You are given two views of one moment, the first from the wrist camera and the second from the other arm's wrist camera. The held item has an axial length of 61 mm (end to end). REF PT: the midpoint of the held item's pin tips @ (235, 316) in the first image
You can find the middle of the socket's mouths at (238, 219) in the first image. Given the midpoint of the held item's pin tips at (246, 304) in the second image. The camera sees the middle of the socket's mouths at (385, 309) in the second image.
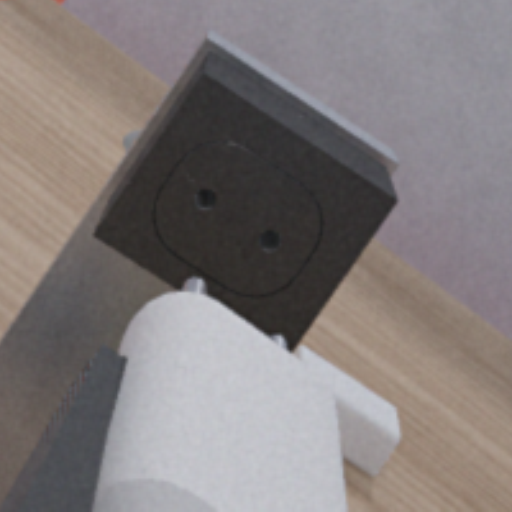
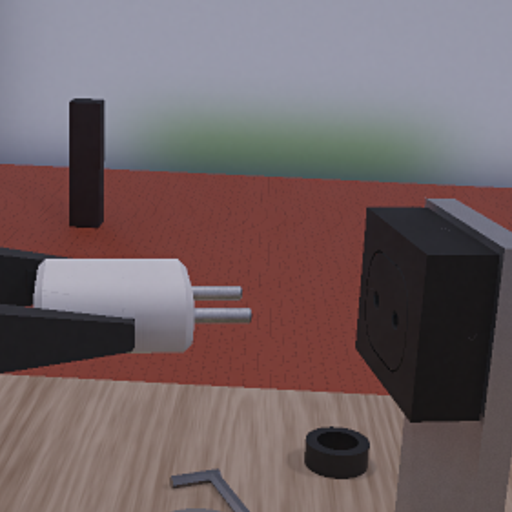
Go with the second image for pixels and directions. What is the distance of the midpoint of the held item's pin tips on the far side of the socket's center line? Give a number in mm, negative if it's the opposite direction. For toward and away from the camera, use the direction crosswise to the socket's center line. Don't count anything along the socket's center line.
-0.7
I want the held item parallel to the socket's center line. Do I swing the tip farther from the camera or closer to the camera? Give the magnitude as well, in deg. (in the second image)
Farther, 1°
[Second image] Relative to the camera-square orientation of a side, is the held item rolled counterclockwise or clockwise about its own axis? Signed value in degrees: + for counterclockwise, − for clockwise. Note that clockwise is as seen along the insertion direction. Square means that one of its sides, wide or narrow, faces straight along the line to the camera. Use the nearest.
-21
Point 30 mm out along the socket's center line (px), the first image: (232, 287)
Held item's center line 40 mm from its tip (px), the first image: (220, 480)
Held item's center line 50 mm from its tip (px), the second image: (76, 304)
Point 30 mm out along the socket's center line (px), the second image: (288, 310)
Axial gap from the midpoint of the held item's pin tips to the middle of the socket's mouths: 43.2 mm
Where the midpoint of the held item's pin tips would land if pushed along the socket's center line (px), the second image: (385, 303)
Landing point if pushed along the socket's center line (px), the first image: (242, 212)
